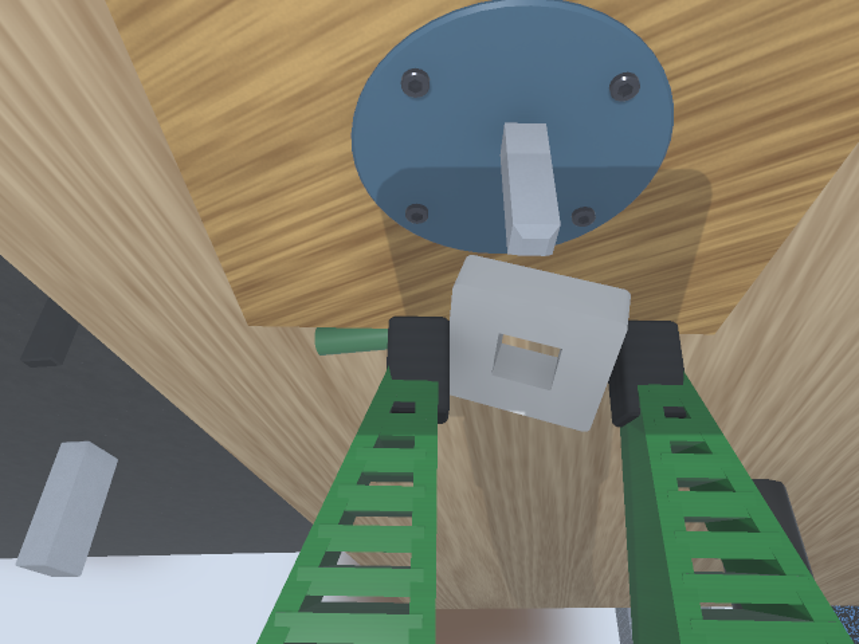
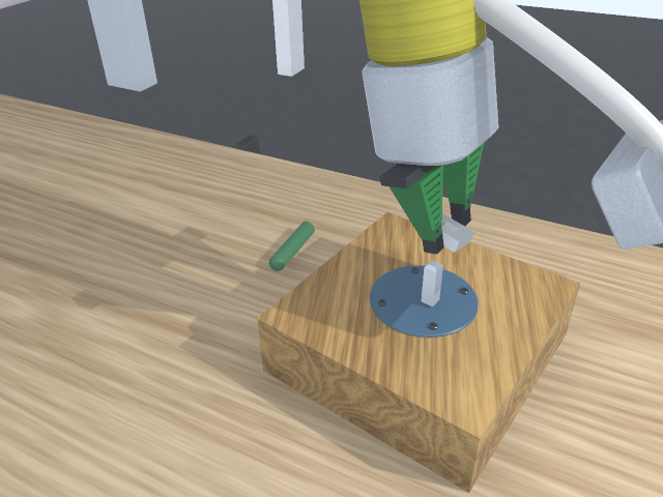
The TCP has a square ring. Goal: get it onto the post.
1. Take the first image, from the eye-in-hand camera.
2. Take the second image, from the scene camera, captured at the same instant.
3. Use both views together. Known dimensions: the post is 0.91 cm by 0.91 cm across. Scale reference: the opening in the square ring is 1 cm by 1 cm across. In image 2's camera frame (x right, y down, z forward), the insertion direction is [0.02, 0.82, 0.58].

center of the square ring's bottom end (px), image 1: (534, 330)
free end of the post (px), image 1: (534, 247)
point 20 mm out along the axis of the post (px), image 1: (543, 334)
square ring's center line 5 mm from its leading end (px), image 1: (528, 350)
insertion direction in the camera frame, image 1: [0.01, -0.82, 0.57]
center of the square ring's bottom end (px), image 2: (444, 236)
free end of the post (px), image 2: (433, 263)
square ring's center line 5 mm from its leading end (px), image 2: (447, 230)
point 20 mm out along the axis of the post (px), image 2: (436, 238)
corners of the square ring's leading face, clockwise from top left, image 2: (418, 230), (435, 222), (469, 242), (453, 252)
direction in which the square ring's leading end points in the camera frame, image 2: [-0.33, 0.82, 0.46]
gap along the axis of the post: 21.9 mm
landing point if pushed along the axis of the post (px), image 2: (441, 264)
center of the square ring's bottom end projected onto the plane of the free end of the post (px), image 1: (524, 232)

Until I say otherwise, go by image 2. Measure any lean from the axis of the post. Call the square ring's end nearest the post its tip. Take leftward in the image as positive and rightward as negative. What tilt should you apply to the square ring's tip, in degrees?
-18.9°

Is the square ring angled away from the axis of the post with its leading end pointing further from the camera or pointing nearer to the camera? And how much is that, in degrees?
nearer, 10.2°

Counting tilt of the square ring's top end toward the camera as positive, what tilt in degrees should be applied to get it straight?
10.2°

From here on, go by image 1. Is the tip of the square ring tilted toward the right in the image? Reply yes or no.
yes

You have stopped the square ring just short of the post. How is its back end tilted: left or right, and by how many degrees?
Left, 13.7°
